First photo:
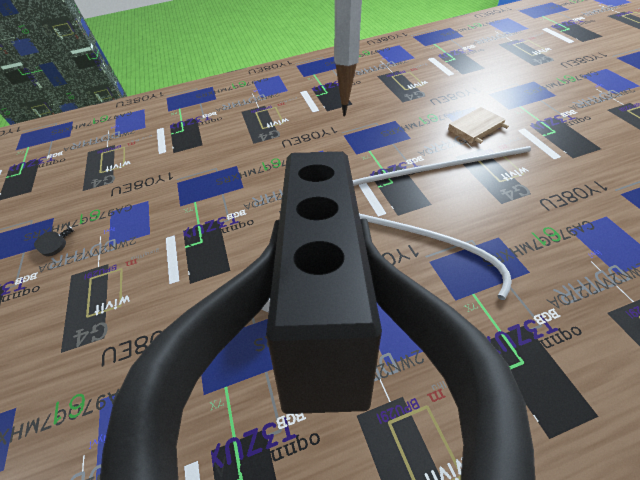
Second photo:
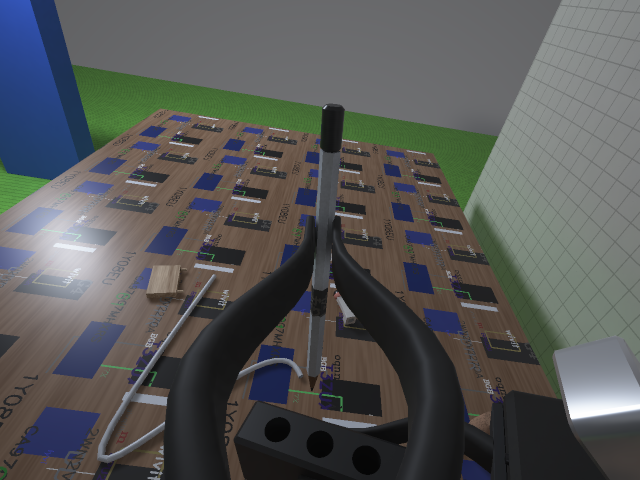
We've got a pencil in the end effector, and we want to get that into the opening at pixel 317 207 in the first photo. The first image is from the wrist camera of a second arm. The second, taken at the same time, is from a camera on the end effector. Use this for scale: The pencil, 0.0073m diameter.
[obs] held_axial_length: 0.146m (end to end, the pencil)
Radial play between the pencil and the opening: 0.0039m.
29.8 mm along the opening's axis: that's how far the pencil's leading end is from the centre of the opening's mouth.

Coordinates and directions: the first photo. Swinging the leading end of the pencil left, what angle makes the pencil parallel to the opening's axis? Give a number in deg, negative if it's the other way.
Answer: 0
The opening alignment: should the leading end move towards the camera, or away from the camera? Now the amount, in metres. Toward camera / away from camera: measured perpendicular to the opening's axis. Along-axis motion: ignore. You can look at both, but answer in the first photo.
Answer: 0.0074 m towards
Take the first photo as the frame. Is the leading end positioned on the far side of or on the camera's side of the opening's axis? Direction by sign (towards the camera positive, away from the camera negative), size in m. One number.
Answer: -0.0074
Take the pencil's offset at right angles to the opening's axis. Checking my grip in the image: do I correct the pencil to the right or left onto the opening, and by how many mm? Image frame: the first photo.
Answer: Left, 9.2 mm
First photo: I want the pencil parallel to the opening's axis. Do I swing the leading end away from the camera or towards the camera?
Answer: towards
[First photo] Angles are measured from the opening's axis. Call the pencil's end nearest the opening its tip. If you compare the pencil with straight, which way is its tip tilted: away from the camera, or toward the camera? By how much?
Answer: Away from the camera, 6 degrees
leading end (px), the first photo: (344, 115)
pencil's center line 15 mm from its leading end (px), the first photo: (346, 65)
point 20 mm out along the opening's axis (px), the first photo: (315, 155)
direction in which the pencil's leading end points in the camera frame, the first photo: [0.01, 0.70, 0.72]
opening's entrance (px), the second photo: (320, 443)
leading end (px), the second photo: (311, 390)
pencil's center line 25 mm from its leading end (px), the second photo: (314, 359)
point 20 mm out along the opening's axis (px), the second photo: (318, 421)
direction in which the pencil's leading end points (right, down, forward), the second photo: [-0.06, 0.85, 0.52]
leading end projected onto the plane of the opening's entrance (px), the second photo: (314, 424)
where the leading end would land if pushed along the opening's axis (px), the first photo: (342, 196)
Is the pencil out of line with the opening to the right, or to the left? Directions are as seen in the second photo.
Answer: left
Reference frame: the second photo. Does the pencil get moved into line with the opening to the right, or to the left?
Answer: right
